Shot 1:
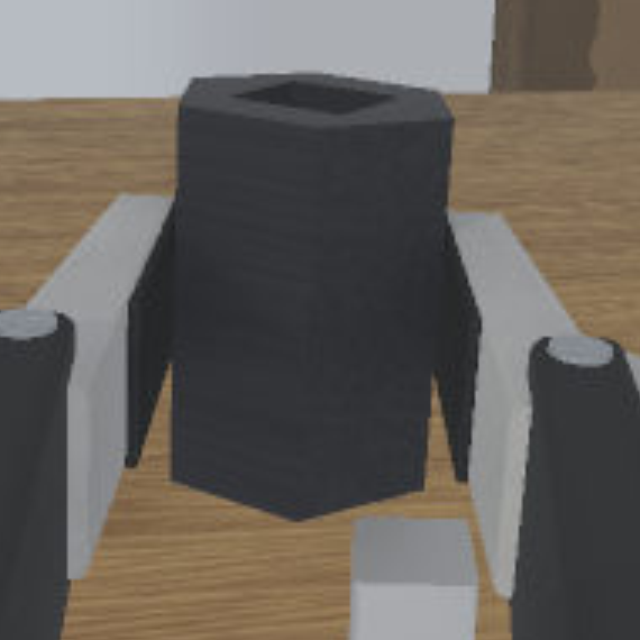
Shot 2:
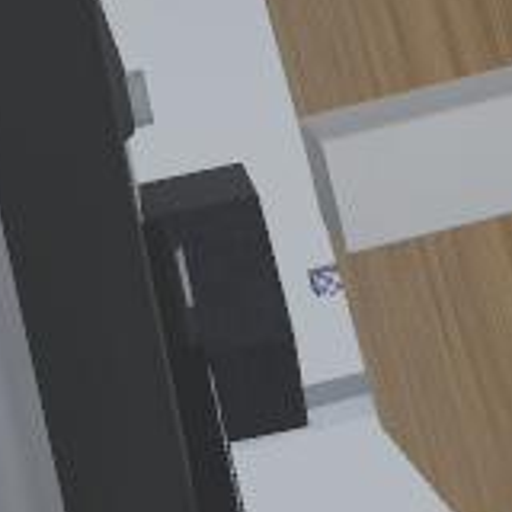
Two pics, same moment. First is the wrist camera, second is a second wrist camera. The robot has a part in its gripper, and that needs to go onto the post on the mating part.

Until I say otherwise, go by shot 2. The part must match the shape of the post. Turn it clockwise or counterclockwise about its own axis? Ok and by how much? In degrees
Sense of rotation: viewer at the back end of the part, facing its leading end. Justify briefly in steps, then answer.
Across its leading end, its midline runs from (250, 205) to (302, 382)
Matched to the post, that would run from (259, 250) to (292, 331)
So it's rolled about 29° clockwise
Final answer: 29° counterclockwise
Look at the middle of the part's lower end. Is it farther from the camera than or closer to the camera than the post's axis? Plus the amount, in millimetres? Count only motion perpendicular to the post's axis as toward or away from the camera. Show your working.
Shot 2: leading end at (274, 286), post at (321, 183)
Shot 1: leading end at (297, 453), post at (414, 549)
Let g be the gap along the axis, d the offset away from shot 2's camera, and s the offset downward in shot 2
s ≈ 9.7 mm
In shot 2 it looks 8.8 mm out along the axis: 0.99 g + 0.15 d - 0.01 s = 8.8
In shot 1 it looks -13.3 mm across the axis (right is positive): -0.42 d - 0.91 s = -13.3
Solving: g = 7.4 mm, d = 10.7 mm
Final answer: 10.7 mm farther
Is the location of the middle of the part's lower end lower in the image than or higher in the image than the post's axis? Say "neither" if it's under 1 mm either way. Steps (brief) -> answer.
Leading end at (274, 286), post at (321, 183)
Gap along the axis ≈ 7.3 mm
Pushed straight on, it lands at (333, 271)
Its miss has a component of 88.7 px down in the image
Scale that way ≈ 9.15 px/mm
Offset = 88.7 / 9.15 = 9.7 mm
Final answer: lower
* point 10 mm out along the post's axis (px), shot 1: (418, 466)
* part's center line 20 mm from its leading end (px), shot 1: (306, 281)
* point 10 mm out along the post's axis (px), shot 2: (235, 204)
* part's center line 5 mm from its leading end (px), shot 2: (232, 295)
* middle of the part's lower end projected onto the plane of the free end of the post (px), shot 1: (296, 512)
